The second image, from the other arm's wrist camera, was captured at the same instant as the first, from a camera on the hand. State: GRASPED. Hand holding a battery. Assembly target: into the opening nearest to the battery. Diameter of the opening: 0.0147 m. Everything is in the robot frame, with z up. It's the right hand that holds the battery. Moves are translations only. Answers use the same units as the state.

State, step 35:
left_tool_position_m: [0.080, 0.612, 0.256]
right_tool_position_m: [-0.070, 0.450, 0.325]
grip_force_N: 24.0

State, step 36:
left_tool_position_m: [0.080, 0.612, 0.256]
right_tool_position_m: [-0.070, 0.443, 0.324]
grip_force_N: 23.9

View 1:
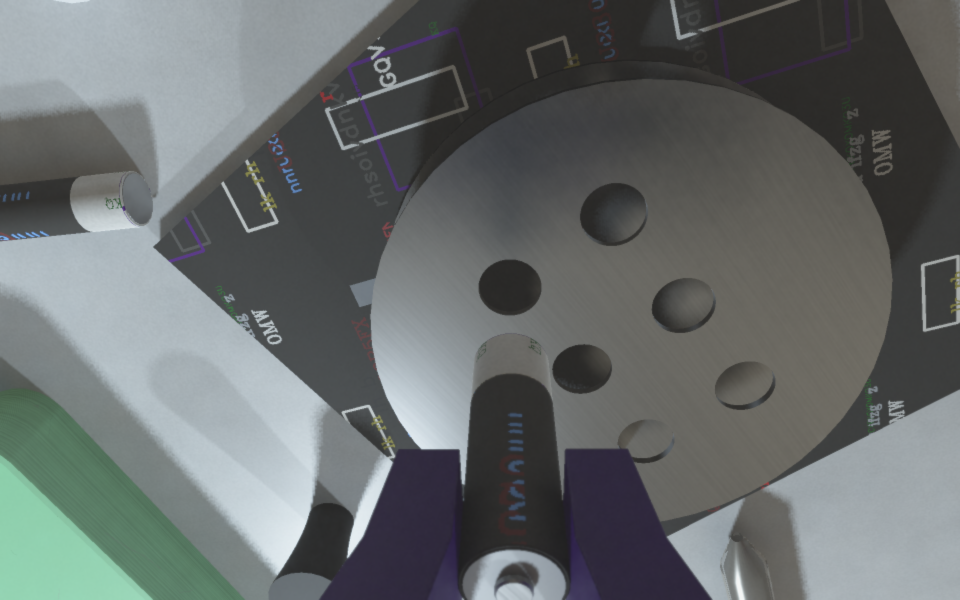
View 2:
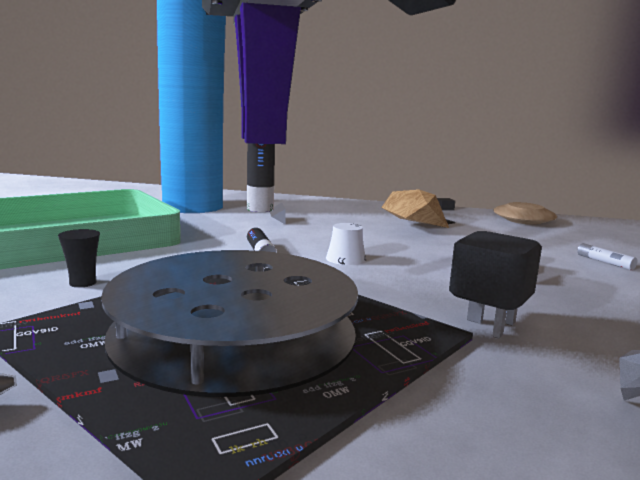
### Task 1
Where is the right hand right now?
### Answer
[-0.070, 0.443, 0.324]
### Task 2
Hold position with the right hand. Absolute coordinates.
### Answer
[-0.070, 0.443, 0.324]
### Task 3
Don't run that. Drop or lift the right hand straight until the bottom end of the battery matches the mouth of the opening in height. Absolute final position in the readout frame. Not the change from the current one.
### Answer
[-0.070, 0.443, 0.292]
